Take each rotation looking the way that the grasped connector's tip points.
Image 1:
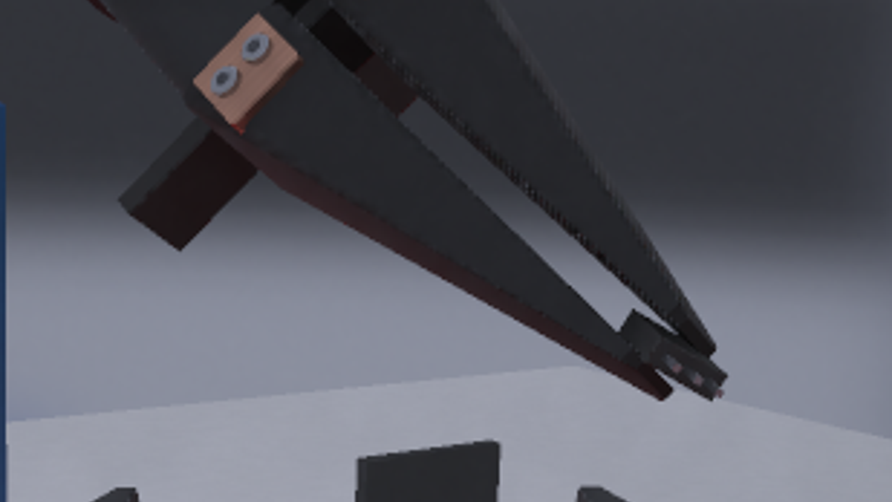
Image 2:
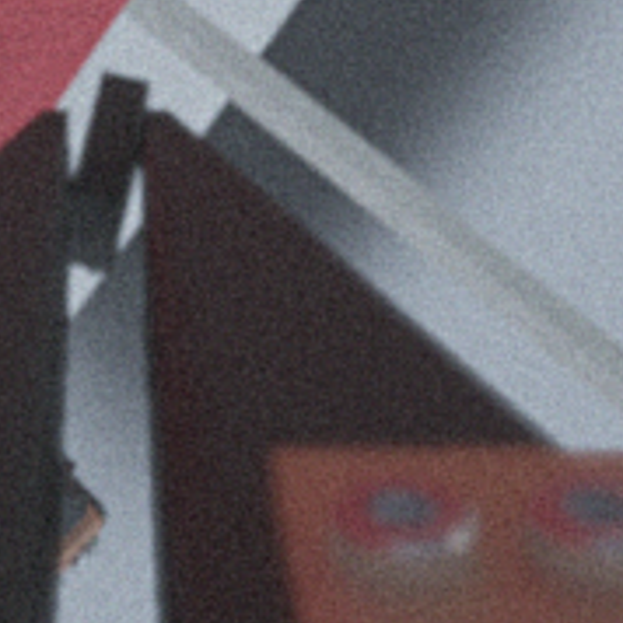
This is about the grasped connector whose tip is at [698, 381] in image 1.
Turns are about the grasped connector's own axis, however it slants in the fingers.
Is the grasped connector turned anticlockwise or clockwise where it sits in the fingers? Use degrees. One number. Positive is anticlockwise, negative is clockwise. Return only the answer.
-14

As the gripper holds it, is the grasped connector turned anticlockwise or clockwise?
clockwise

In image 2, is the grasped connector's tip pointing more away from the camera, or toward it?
away
